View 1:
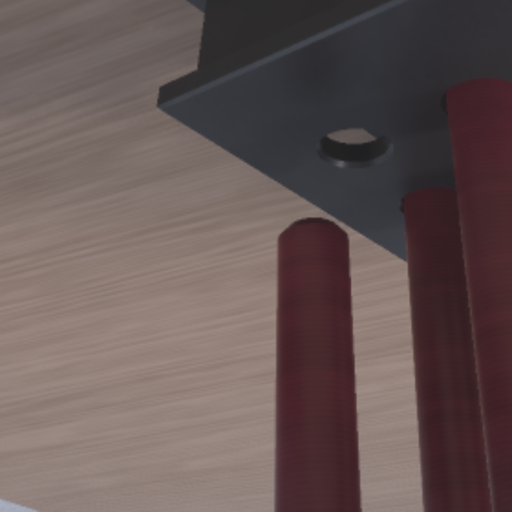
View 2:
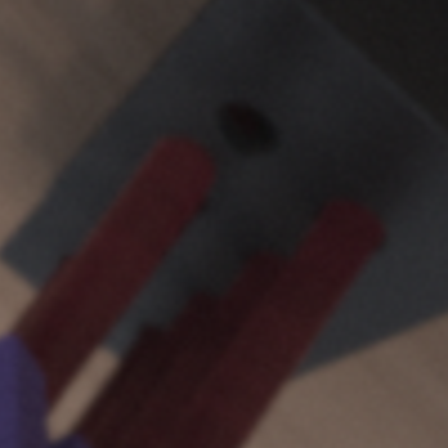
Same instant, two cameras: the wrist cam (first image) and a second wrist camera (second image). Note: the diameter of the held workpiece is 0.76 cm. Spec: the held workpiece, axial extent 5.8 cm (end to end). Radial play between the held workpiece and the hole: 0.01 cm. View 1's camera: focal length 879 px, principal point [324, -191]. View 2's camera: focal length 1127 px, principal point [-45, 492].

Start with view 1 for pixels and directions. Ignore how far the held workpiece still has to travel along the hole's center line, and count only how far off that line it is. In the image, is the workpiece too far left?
Yes
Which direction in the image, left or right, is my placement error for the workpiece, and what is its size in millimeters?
Left, 5 mm
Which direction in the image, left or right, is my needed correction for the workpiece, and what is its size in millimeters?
Right, 5 mm
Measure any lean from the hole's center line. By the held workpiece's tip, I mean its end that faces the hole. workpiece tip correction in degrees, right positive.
2
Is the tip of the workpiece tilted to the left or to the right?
The tip is tilted to the left.
